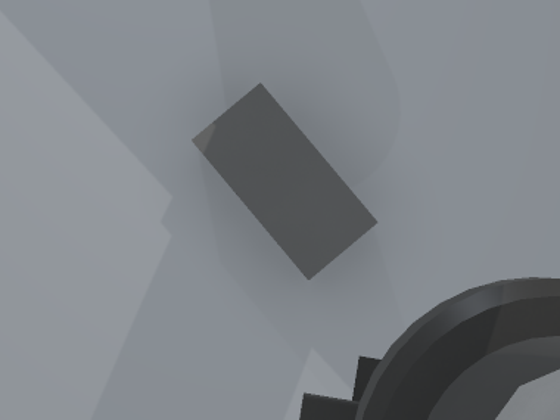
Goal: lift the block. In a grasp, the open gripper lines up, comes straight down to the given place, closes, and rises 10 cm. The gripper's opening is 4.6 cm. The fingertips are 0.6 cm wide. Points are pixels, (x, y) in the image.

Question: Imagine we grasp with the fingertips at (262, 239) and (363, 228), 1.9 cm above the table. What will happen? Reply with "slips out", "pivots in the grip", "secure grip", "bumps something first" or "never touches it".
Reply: bumps something first
